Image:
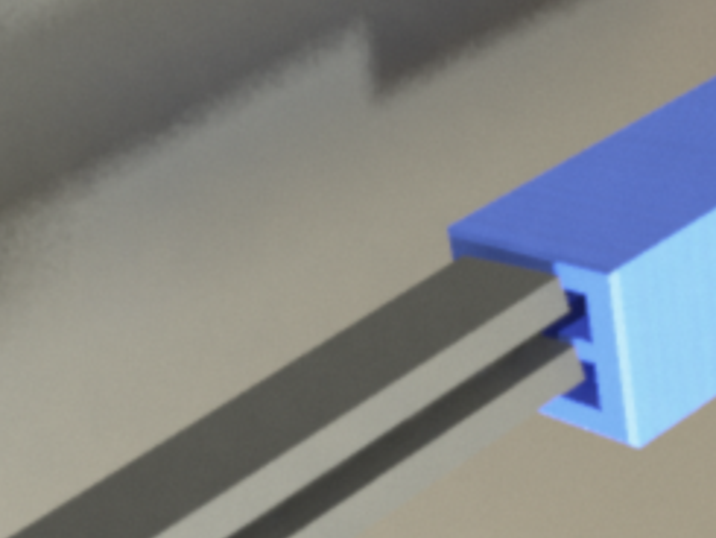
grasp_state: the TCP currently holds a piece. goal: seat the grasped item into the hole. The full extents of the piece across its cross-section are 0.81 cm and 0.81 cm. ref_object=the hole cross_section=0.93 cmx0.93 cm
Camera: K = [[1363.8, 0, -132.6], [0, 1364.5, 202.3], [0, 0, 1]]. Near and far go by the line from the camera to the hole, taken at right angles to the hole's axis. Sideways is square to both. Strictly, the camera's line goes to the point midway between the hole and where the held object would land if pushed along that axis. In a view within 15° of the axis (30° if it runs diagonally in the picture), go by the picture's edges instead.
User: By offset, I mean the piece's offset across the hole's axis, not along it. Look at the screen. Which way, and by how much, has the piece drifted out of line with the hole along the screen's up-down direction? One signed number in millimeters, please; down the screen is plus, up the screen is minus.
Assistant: -1.6 mm
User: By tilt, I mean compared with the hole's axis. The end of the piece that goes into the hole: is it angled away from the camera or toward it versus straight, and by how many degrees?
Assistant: Toward the camera, 2°
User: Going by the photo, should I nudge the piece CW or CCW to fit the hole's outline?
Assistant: Nudge it 3° CW.
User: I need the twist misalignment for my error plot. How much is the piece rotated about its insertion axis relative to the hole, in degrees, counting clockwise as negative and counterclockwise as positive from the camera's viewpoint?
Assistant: 3°
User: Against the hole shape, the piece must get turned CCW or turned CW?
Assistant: CW
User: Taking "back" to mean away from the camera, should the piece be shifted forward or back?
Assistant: back
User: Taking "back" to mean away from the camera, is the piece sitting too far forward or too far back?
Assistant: too far forward
